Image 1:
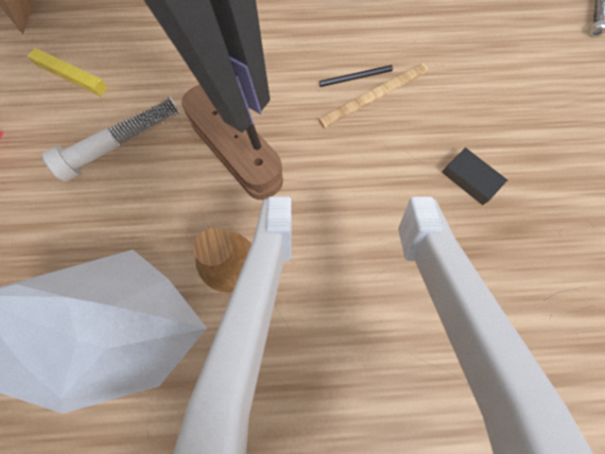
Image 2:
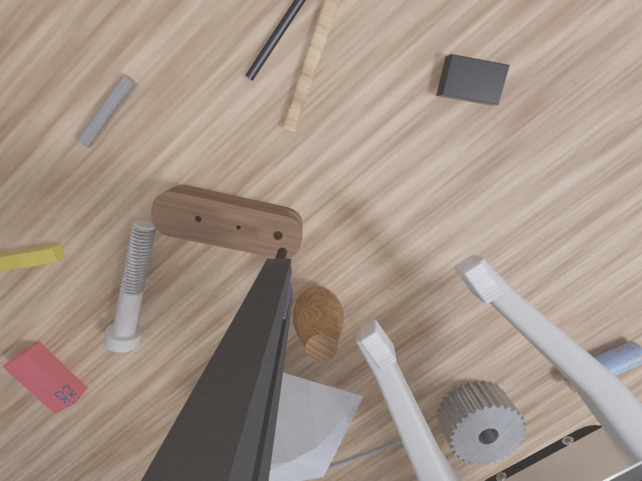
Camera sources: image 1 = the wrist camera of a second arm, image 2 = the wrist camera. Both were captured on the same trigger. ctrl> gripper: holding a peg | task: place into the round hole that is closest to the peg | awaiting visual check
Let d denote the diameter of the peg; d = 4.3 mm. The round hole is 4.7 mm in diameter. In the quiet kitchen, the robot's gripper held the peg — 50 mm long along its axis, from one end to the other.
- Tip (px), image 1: (257, 146)
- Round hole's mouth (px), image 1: (258, 161)
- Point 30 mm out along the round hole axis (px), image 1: (250, 127)
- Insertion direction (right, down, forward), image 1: [-0.01, 0.31, 0.95]
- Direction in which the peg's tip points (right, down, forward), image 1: [0.09, 0.31, 0.95]
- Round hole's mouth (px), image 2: (277, 235)
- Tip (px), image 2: (282, 251)
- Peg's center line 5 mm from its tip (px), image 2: (281, 256)
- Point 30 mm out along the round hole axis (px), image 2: (273, 257)
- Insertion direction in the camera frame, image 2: [-0.06, -0.32, 0.95]
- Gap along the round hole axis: 20 mm
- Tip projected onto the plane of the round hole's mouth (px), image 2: (284, 238)
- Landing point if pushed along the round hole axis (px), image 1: (261, 166)

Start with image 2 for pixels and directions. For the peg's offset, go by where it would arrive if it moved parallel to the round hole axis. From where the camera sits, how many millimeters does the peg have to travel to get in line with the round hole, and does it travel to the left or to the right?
4 mm, to the left

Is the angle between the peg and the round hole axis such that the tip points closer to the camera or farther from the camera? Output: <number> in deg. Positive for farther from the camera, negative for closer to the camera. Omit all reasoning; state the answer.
-4
